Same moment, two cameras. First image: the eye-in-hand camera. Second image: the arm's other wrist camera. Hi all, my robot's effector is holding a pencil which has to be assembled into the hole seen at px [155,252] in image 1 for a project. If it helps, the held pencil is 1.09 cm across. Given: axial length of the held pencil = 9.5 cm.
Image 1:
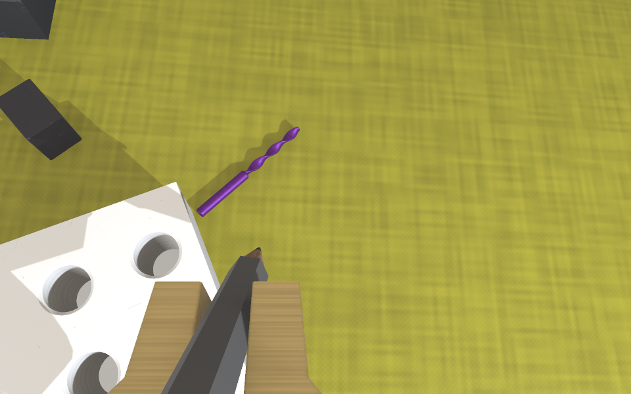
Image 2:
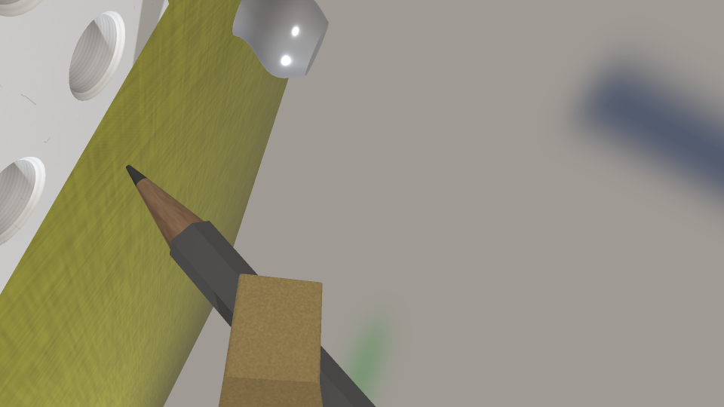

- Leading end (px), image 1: (259, 248)
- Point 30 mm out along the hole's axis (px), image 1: (129, 229)
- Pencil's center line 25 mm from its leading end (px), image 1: (247, 275)
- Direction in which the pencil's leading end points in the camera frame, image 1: [0.00, -0.18, 0.98]
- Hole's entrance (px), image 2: (99, 57)
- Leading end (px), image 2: (127, 166)
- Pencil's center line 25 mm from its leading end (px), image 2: (194, 242)
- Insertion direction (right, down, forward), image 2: [-0.90, -0.41, -0.13]
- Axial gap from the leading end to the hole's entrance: 3.1 mm
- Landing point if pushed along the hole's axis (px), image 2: (114, 160)
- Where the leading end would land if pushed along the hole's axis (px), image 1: (259, 250)
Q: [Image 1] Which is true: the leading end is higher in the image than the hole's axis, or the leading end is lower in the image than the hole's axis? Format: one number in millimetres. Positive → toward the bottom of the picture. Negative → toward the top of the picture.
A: -1.4
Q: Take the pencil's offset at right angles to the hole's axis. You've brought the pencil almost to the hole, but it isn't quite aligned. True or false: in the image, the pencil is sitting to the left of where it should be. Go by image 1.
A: False
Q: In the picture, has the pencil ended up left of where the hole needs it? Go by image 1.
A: No
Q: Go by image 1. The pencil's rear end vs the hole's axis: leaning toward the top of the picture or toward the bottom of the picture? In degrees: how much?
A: 29 degrees down
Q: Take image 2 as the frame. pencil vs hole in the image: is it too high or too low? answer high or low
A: low
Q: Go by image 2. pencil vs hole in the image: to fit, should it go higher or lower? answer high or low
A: high
